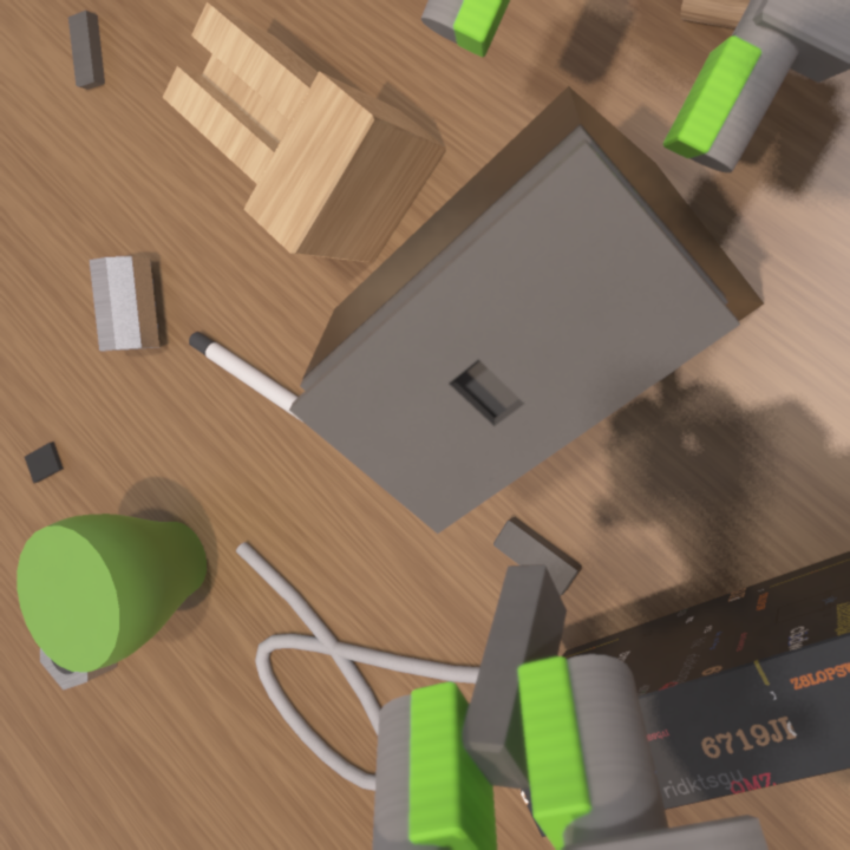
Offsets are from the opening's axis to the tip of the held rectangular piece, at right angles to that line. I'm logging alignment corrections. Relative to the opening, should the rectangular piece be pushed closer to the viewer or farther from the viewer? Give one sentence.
It should be pushed closer to the viewer.
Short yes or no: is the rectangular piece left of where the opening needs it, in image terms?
No
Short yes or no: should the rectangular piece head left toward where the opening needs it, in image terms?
Yes
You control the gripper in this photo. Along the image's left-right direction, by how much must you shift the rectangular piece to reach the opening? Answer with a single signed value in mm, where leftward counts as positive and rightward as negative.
+10.5 mm
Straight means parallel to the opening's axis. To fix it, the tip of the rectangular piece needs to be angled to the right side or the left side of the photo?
It needs to be angled to the left side.
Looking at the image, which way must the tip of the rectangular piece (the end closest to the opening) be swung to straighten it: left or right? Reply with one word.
left
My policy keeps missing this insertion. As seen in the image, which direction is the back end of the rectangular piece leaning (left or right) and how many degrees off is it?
Left, 12 degrees
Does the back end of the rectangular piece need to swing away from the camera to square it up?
No
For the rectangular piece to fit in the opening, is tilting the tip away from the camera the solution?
Yes
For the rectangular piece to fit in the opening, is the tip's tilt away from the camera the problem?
No
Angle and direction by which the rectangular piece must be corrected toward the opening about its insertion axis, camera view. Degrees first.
23° counterclockwise
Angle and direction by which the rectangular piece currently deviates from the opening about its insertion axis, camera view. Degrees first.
23° clockwise
